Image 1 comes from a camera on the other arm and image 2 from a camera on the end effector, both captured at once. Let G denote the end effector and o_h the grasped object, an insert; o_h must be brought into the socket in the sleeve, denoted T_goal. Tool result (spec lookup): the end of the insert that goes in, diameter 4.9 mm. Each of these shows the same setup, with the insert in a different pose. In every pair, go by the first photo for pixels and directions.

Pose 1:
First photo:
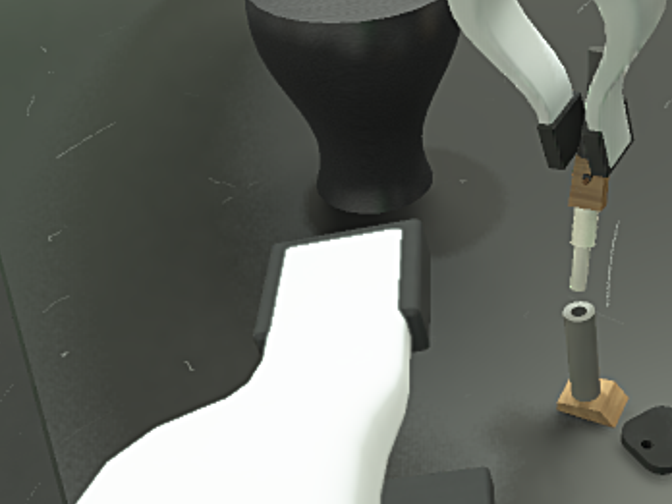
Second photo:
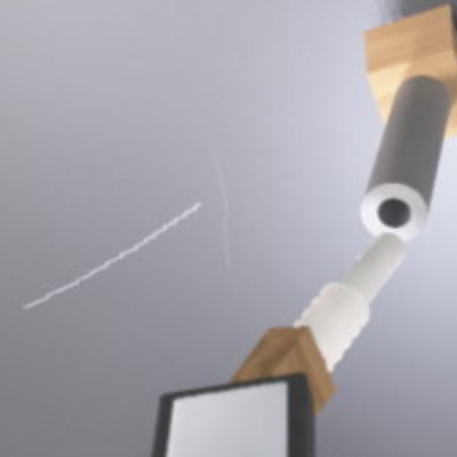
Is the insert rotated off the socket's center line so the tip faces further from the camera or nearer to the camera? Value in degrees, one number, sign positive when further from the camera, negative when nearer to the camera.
-12

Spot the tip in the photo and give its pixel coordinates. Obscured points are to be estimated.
(577, 288)

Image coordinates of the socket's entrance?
(578, 311)

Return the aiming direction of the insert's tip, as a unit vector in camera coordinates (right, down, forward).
[-0.02, 0.86, 0.51]

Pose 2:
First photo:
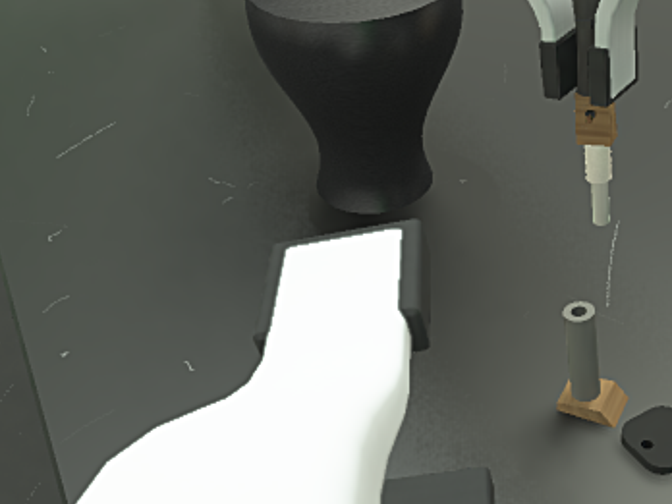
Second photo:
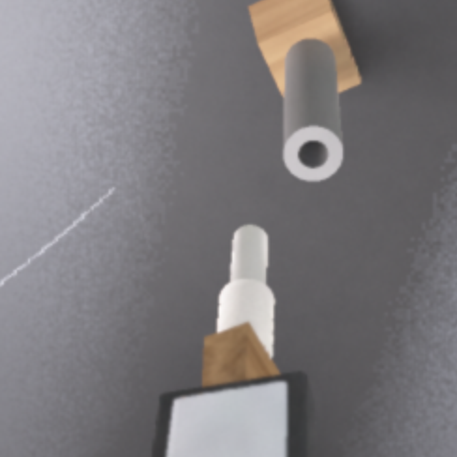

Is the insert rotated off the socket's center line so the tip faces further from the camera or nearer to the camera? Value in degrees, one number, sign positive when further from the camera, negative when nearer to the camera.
0

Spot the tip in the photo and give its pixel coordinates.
(601, 221)

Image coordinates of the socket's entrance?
(578, 311)

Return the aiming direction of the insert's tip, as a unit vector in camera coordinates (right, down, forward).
[0.17, 0.73, 0.66]

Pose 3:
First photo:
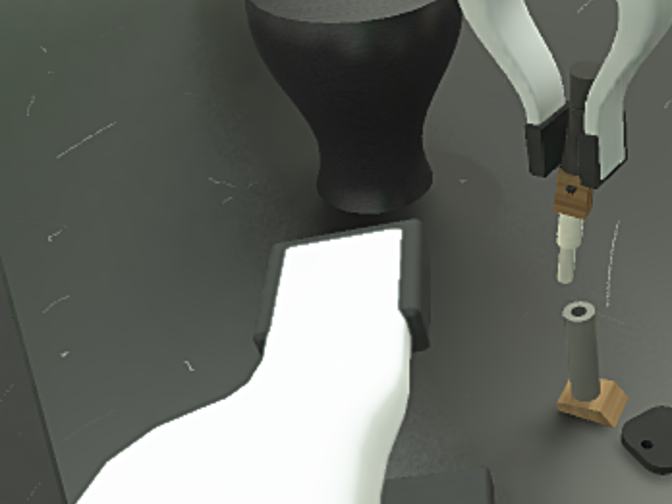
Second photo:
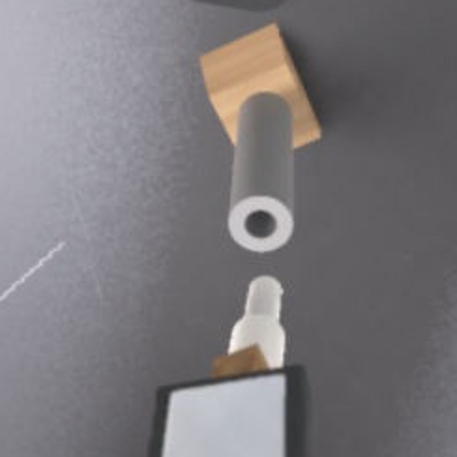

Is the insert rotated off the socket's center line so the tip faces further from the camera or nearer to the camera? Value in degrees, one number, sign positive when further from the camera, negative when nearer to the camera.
6

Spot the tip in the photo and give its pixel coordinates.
(564, 278)

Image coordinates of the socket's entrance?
(578, 311)

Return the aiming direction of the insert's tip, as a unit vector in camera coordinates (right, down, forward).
[0.03, 0.66, 0.75]

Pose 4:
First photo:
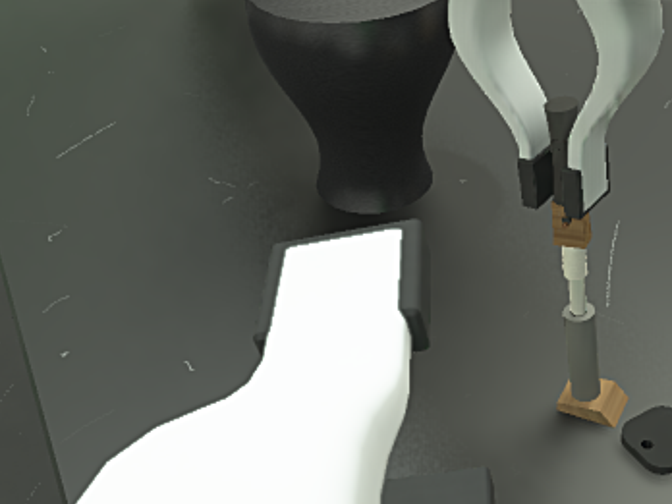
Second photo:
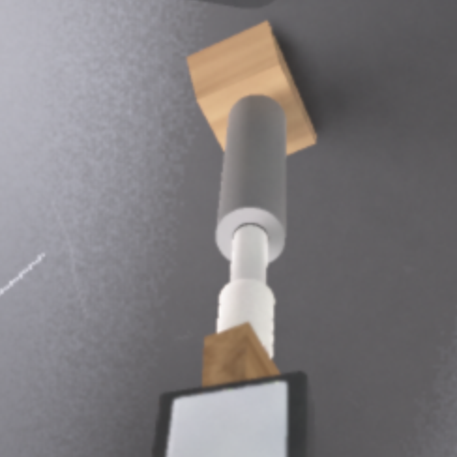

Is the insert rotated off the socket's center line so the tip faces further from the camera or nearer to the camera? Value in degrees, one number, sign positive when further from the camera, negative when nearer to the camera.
0

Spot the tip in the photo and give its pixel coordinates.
(578, 311)

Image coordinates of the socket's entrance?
(578, 311)

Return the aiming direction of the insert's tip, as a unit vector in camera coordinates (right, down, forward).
[0.18, 0.73, 0.66]

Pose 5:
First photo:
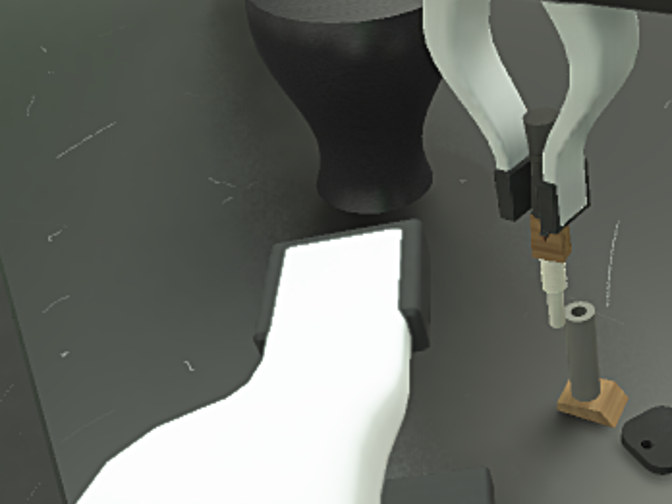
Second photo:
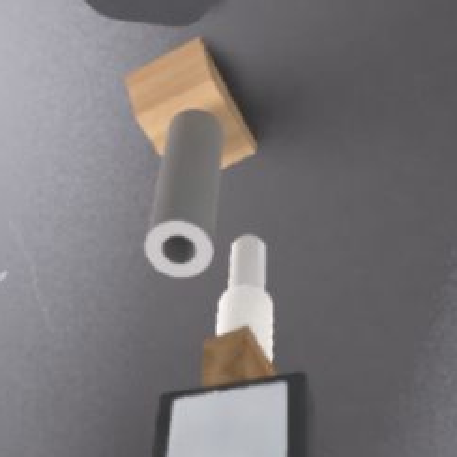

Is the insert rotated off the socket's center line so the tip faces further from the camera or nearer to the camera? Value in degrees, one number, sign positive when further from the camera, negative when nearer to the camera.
2

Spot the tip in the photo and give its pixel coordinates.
(557, 323)

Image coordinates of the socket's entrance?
(578, 311)

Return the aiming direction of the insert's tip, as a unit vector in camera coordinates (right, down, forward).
[0.16, 0.71, 0.69]
